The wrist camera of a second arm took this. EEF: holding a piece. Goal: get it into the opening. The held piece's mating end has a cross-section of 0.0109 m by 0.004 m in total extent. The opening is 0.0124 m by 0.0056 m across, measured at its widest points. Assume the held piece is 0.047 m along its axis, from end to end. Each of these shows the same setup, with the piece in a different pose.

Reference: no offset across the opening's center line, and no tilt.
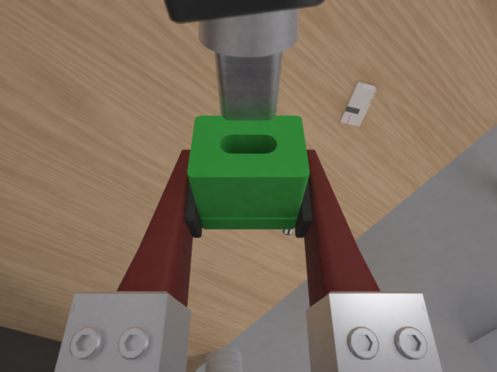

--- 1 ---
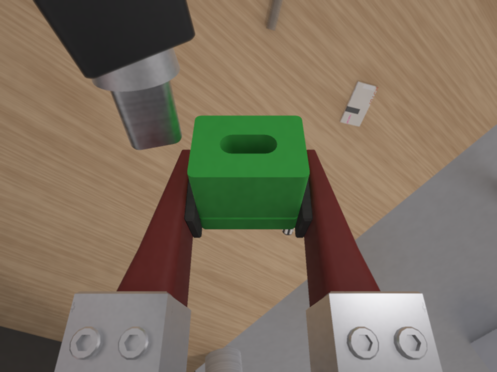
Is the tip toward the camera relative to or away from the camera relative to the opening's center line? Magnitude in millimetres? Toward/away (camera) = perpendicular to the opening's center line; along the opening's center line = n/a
4.5 mm away
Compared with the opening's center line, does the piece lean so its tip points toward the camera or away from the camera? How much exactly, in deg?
7° toward
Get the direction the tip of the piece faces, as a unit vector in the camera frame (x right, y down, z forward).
[0.01, 0.67, 0.75]
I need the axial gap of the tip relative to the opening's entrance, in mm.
0.5

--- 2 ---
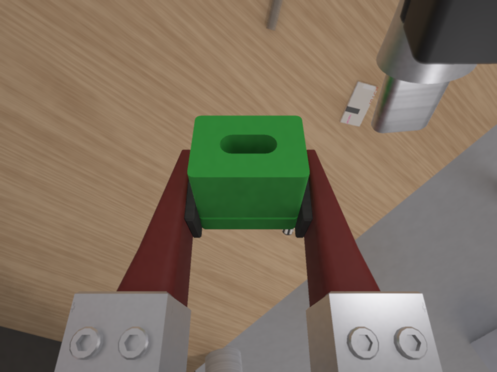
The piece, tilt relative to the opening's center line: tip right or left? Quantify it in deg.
6° right
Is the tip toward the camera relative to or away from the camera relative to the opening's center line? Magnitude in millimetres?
10.6 mm away
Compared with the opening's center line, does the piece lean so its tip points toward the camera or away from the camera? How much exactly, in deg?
6° away
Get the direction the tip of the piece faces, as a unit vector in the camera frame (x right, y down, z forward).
[0.13, 0.51, 0.85]
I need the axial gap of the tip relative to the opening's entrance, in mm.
4.8

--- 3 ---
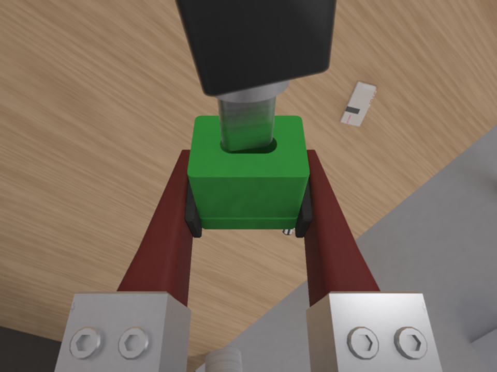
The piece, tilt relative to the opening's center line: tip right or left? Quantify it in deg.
0°
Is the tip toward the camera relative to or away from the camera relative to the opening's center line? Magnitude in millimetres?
0.0 mm
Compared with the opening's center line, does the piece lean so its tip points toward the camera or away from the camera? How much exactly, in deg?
0°
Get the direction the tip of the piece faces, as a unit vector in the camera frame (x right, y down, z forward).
[0.00, 0.57, 0.82]
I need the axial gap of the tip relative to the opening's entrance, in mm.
0.6
